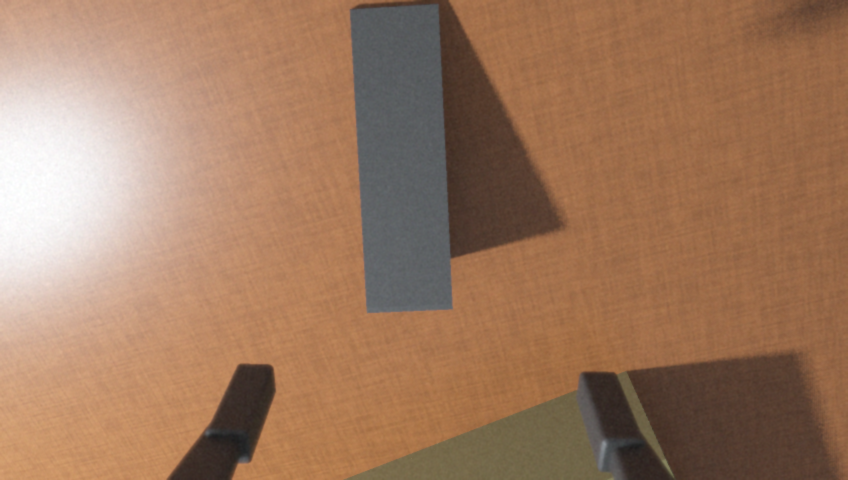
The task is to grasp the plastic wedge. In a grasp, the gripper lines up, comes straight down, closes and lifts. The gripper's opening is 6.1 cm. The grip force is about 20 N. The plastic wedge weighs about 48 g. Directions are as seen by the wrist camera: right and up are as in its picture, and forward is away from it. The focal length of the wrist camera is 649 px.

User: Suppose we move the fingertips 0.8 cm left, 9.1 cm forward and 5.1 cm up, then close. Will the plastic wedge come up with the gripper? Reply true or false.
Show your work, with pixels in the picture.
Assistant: Open fingertips: (312, 174) and (490, 177)
Their height above the table: 1.1 cm
Way in: clear.
The fingers overlap it by 1.4 cm from their tips.
Width at the pads: 2.8 cm
Once gripped, the pads press on it about 5° from head-on.
Weight: about 48 g
Center of mass: (405, 191), 0.5 cm horizontally from the middle of where it's gripped
The pads can hold that.
Answer: true
